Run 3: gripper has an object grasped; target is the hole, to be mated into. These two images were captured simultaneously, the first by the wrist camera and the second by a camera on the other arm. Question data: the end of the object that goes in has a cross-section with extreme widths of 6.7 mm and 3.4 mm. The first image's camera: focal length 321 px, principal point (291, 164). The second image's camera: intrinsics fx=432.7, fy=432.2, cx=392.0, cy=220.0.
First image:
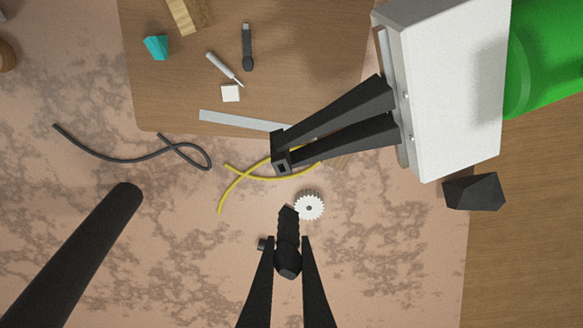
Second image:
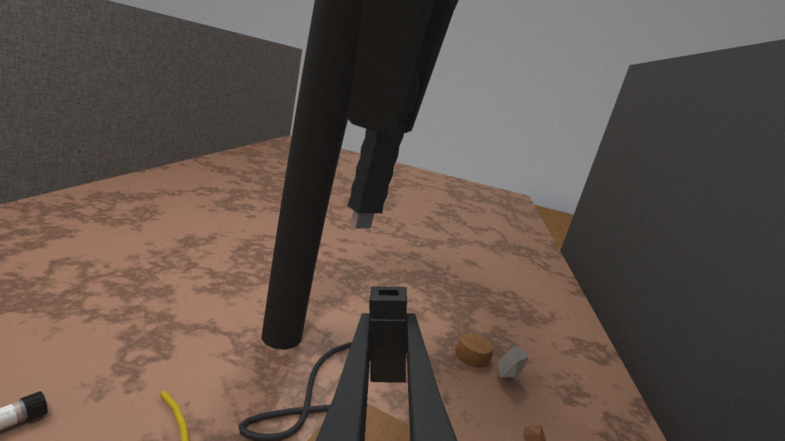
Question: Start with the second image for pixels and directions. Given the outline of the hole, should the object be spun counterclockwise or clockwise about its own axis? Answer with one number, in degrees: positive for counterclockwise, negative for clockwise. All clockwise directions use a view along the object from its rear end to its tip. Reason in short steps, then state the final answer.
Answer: Across its tip, its midline runs from (352, 226) to (367, 226)
Matched to the hole, that would run from (351, 224) to (369, 228)
So it's rolled about 39° counterclockwise
So: -39
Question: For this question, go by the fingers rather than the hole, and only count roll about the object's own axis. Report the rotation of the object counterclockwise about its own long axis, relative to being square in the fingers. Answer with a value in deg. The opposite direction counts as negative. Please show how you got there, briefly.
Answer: Across its tip, its midline runs from (352, 226) to (367, 226)
Square in the fingers, that would run from (356, 228) to (364, 224)
So it's rolled about 32° clockwise
So: -32
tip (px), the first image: (288, 206)
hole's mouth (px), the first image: (281, 168)
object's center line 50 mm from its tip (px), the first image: (287, 263)
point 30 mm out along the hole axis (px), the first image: (284, 200)
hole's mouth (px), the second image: (388, 292)
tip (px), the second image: (360, 226)
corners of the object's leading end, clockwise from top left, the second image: (350, 224), (365, 224), (370, 228), (355, 228)
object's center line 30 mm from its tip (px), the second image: (381, 145)
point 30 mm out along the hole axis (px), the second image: (388, 216)
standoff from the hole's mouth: 26.0 mm
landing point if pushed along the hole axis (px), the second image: (361, 291)
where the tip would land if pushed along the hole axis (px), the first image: (286, 178)
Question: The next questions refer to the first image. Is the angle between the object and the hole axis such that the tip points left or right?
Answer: right
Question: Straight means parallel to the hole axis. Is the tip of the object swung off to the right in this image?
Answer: Yes.
